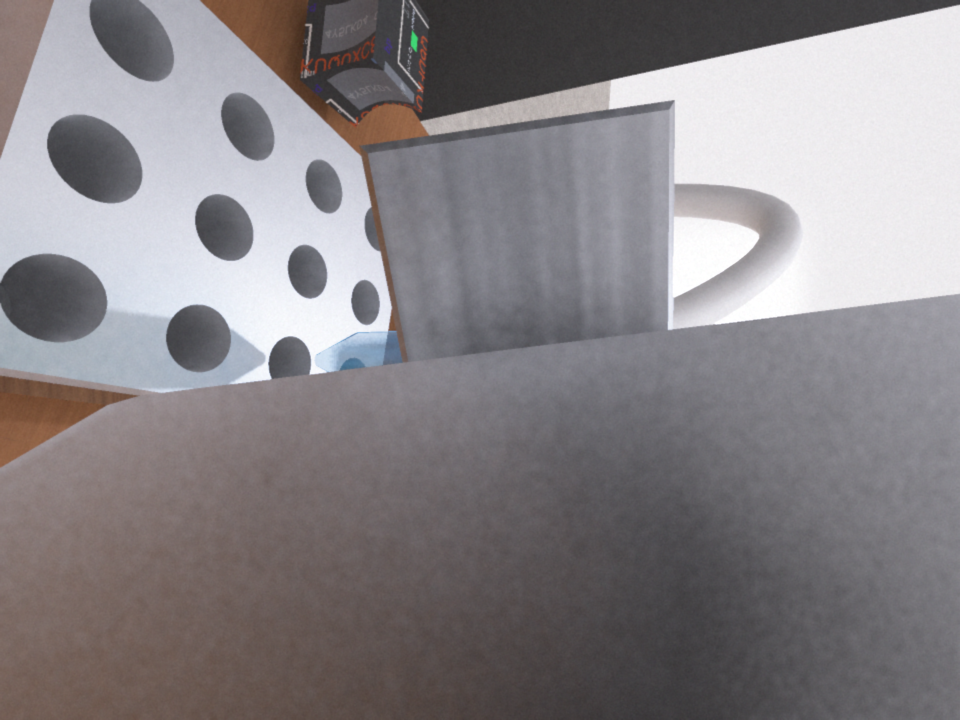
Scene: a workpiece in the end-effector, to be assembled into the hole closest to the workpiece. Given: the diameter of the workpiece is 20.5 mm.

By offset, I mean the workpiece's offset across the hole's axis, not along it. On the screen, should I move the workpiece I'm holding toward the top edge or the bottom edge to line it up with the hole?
bottom
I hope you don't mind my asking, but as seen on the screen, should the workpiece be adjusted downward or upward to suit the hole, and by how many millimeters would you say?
Downward, 2 mm
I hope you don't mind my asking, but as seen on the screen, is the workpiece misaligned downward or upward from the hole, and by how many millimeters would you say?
Upward, 2 mm
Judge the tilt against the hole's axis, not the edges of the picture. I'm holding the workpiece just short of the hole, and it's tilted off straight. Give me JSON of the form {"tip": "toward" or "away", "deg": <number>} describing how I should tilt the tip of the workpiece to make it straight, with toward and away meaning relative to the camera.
{"tip": "away", "deg": 4}
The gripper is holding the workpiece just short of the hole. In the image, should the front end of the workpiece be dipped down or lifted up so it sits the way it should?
up
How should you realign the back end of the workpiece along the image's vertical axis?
Tilt it down
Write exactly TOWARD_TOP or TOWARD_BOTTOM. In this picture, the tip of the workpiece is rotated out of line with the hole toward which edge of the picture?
TOWARD_BOTTOM
